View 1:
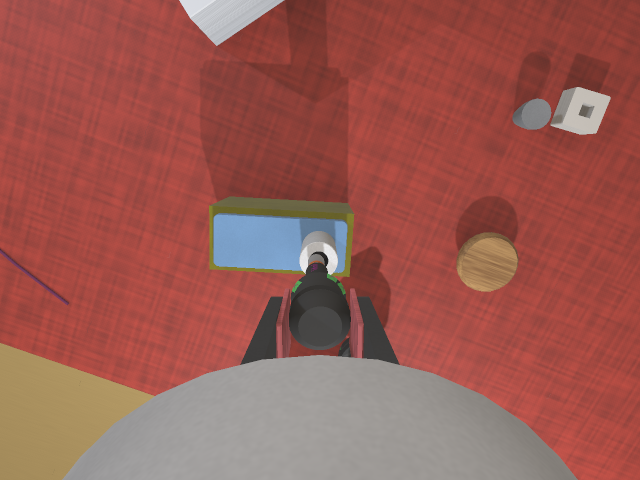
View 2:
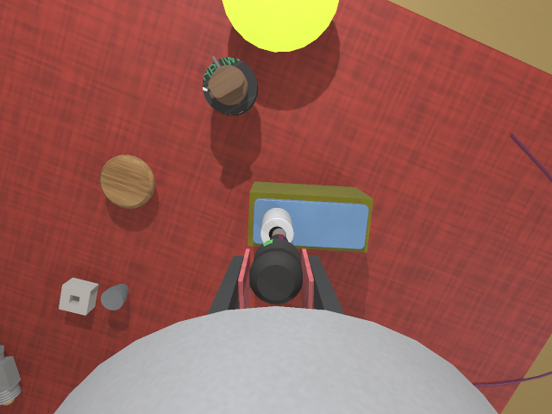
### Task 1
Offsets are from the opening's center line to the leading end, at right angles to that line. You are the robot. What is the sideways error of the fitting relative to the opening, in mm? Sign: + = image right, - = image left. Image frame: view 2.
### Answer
+1.5 mm
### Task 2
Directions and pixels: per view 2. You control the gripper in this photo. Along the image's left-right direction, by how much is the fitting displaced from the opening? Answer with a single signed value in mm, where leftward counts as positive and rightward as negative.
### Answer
-1.5 mm
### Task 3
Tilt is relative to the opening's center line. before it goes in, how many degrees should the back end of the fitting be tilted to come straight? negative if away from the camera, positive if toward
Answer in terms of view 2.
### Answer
-2°
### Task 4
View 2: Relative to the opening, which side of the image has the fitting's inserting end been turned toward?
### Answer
Right
